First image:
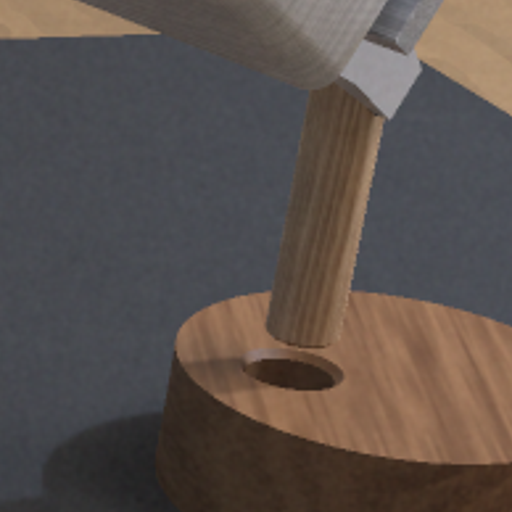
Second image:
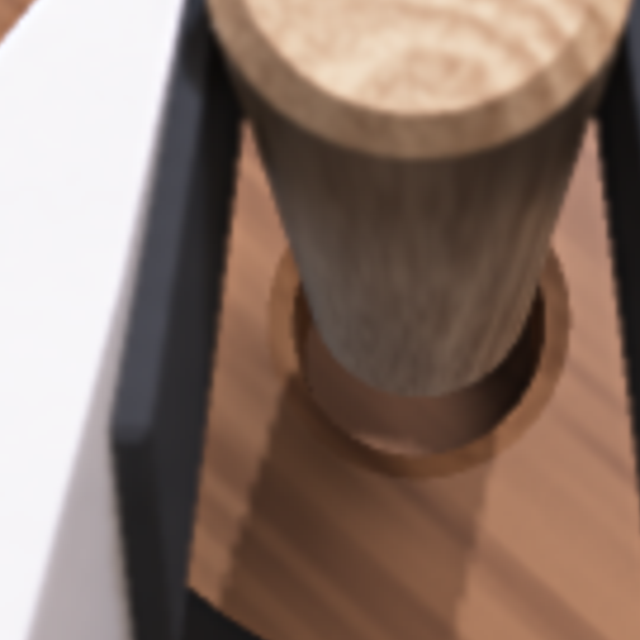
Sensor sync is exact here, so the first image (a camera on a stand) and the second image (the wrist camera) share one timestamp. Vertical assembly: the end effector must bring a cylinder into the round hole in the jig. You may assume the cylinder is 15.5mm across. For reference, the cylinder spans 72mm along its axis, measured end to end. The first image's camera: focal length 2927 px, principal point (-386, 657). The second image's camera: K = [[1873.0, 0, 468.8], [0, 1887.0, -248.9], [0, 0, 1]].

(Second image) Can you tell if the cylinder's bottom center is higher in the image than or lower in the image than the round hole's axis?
Higher
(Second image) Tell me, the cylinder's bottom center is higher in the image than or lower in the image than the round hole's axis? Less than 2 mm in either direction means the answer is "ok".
ok
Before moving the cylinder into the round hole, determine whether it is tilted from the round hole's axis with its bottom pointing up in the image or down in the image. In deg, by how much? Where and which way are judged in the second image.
0 degrees
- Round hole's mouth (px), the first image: (291, 369)
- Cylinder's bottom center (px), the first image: (301, 336)
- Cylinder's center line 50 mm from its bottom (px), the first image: (346, 107)
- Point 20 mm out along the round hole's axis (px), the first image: (308, 280)
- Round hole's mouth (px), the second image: (419, 316)
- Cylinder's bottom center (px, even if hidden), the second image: (420, 281)
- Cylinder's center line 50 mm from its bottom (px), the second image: (420, 92)
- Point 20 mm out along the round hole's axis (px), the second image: (419, 266)
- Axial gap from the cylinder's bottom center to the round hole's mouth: 7.2 mm
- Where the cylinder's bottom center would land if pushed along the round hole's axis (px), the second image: (420, 298)
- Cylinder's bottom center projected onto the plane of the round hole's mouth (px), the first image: (295, 368)
